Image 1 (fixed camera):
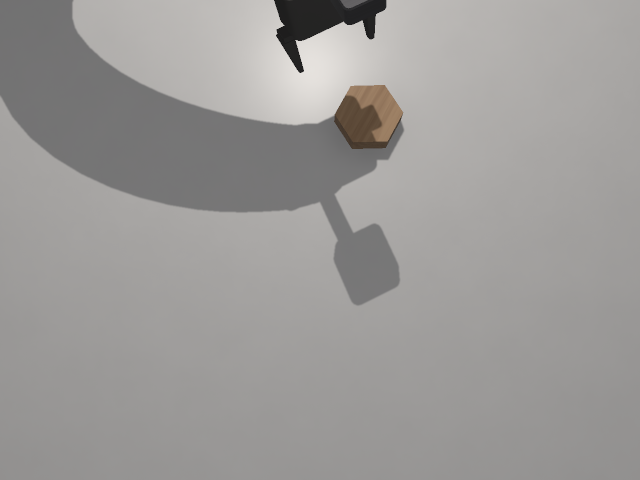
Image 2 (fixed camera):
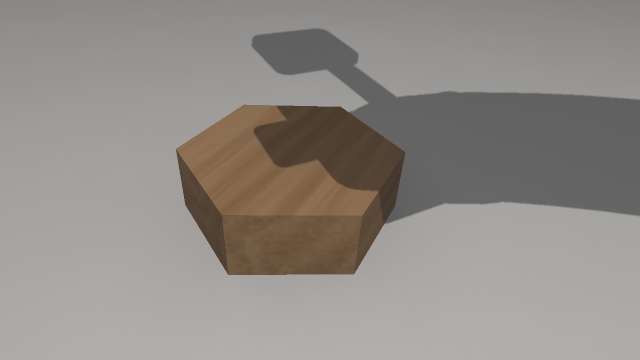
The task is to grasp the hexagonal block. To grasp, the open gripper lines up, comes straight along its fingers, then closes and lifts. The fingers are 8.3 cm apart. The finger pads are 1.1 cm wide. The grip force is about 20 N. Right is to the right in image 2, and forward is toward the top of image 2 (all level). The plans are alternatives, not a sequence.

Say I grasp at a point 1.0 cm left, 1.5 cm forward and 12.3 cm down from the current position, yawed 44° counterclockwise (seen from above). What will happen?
A finger catches its edge, and pushes it aside.

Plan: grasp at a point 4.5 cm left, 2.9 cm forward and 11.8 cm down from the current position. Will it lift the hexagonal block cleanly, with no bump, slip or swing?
Yes

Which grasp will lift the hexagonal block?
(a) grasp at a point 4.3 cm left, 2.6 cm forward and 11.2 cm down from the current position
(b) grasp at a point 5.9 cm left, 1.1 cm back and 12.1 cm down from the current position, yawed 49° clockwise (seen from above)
(a)
